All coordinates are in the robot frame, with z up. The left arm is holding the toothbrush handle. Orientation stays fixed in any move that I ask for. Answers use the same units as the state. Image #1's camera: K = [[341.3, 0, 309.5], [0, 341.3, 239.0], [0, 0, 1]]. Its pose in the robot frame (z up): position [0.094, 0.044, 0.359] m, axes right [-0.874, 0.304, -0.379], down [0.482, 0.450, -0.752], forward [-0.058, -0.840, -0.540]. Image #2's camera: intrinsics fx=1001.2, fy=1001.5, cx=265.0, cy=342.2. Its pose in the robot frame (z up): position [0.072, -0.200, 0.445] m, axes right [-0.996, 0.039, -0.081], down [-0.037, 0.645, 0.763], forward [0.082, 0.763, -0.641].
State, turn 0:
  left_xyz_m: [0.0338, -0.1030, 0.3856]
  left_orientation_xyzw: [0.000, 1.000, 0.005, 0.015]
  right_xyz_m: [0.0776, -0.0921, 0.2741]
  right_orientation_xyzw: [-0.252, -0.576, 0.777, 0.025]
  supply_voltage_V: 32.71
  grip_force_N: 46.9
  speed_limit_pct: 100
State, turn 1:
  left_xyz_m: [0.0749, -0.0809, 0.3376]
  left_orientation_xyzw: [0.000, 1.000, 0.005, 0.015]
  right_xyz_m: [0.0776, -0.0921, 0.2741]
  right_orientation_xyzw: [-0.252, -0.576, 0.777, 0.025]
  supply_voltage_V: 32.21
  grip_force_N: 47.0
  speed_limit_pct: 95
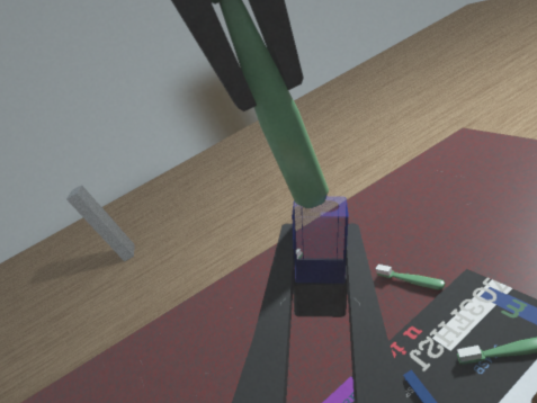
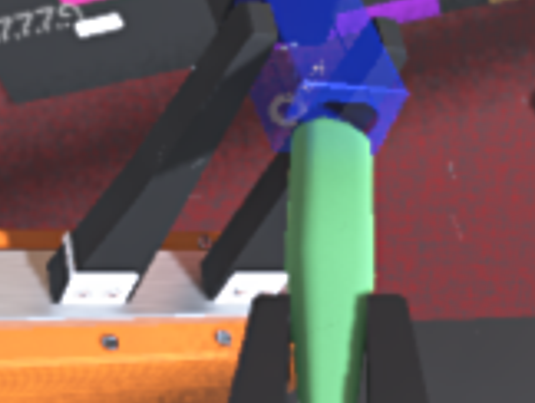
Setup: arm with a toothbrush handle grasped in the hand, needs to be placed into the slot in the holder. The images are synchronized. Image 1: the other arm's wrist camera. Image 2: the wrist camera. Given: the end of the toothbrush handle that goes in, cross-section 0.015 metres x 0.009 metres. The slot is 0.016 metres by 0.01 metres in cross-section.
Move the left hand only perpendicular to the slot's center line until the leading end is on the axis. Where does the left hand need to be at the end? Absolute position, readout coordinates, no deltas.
[0.0728, -0.0811, 0.3368]
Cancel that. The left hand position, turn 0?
[0.0338, -0.1030, 0.3856]
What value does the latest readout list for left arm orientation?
[0.000, 1.000, 0.005, 0.015]
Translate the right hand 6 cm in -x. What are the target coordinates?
[0.0176, -0.0921, 0.2741]
